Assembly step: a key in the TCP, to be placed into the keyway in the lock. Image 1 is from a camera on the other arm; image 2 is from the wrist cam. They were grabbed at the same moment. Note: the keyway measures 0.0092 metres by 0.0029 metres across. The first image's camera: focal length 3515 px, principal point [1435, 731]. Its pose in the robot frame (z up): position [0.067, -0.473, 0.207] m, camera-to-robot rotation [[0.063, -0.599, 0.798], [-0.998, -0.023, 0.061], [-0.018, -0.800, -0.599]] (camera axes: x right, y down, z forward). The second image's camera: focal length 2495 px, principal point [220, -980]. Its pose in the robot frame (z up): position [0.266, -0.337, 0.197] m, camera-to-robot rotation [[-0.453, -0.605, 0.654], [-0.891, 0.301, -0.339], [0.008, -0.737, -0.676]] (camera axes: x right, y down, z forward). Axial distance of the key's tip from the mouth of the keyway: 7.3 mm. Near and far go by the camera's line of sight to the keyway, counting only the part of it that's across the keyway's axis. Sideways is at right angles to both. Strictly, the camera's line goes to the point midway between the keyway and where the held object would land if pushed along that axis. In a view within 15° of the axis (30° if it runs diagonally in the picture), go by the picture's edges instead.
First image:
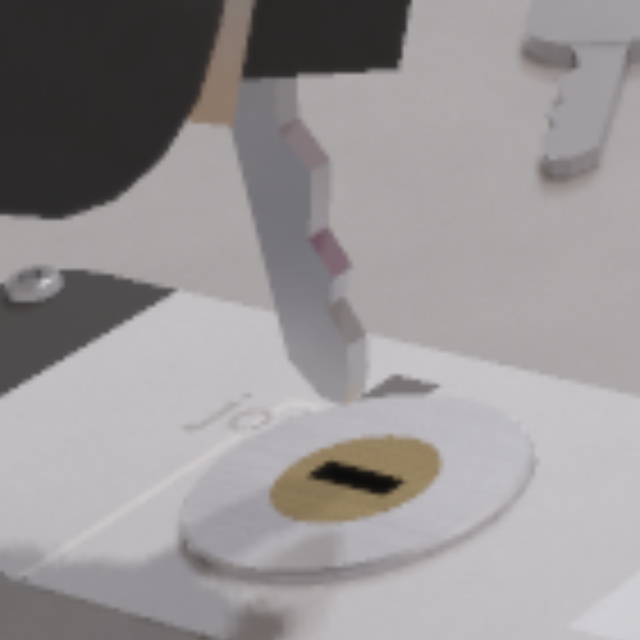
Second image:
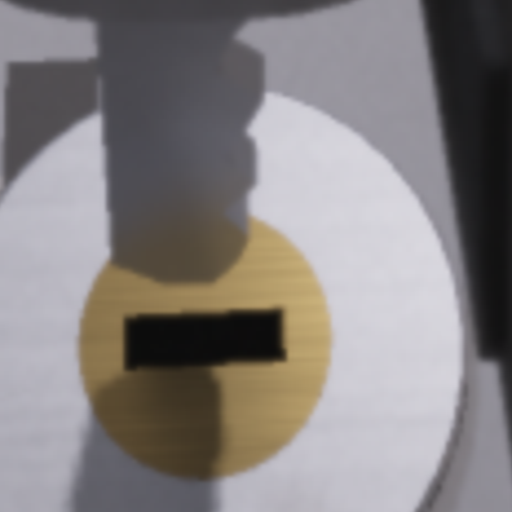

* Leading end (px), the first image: [343, 396]
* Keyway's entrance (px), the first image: [356, 478]
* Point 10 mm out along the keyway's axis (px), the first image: [325, 376]
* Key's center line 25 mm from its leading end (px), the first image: [278, 128]
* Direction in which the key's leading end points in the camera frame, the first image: [0.02, 0.80, 0.60]
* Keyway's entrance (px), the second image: [204, 338]
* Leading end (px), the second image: [189, 262]
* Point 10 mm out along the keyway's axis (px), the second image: [191, 269]
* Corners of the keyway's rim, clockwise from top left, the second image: [124, 315], [284, 307], [286, 362], [124, 370]
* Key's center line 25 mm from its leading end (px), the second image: [186, 56]
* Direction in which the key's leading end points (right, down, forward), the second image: [0.00, 0.74, 0.68]
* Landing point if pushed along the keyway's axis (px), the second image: [199, 313]
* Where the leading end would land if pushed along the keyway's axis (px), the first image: [365, 470]
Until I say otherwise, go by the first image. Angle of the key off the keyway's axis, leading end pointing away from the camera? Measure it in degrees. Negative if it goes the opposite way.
3
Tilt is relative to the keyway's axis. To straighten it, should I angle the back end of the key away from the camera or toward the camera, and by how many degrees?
Away from the camera, 3 degrees
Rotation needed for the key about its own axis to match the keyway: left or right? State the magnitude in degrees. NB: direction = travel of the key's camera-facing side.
0°
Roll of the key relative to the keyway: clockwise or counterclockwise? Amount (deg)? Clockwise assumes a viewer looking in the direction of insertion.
0°
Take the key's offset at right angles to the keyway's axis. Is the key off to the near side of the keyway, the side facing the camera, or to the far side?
far
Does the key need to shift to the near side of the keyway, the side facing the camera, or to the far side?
near
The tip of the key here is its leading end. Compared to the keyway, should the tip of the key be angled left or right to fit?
Right.
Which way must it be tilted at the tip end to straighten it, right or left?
right
